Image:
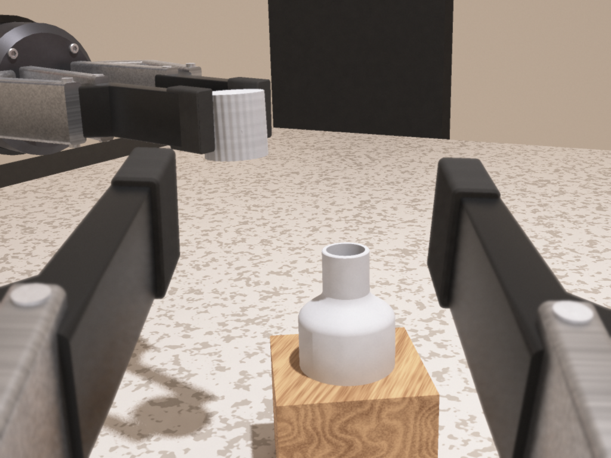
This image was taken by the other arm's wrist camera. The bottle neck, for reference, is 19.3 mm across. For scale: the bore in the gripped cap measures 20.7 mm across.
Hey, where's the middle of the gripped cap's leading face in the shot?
(236, 155)

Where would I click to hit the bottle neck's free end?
(345, 249)

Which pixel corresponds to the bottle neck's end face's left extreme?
(321, 250)

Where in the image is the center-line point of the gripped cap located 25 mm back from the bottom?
(231, 93)

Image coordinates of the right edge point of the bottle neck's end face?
(369, 248)

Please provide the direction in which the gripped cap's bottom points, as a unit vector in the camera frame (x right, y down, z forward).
[0.05, 0.97, 0.25]

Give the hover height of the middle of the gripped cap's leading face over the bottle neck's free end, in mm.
37 mm

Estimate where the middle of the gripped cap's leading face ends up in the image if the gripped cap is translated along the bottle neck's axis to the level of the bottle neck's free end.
(241, 243)

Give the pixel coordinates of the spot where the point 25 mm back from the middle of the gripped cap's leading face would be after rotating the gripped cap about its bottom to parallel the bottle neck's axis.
(233, 93)

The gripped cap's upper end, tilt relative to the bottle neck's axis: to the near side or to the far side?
far side

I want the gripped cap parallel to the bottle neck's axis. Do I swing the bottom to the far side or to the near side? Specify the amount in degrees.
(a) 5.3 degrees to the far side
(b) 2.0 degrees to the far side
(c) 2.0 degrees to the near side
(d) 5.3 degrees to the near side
b

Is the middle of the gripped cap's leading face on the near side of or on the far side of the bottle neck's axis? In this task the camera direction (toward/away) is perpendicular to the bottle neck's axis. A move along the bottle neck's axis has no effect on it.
far side

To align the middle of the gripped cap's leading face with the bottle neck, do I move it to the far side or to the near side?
near side
